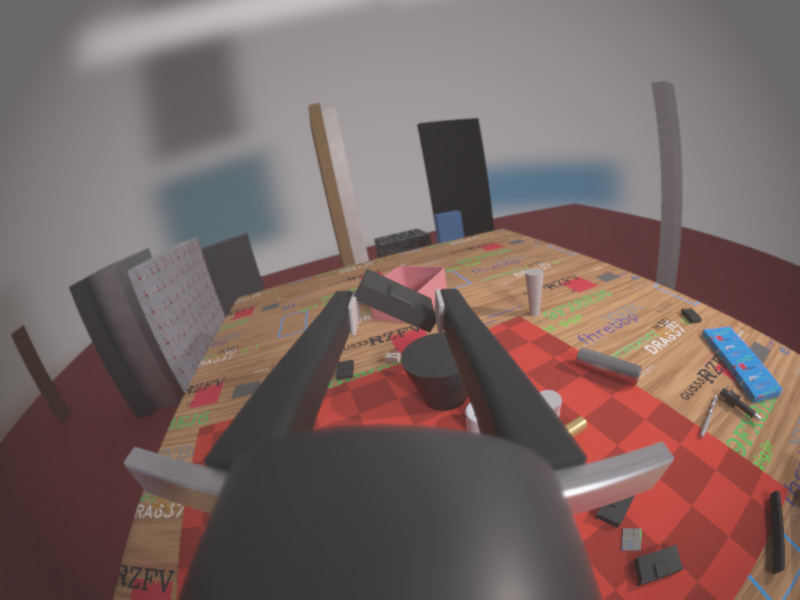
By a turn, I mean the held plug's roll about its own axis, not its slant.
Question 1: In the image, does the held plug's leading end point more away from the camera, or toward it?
Away
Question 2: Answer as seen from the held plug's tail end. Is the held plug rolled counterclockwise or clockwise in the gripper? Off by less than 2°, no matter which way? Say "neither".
Clockwise
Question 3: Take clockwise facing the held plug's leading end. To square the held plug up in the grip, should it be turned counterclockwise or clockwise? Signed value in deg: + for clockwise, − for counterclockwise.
27.5
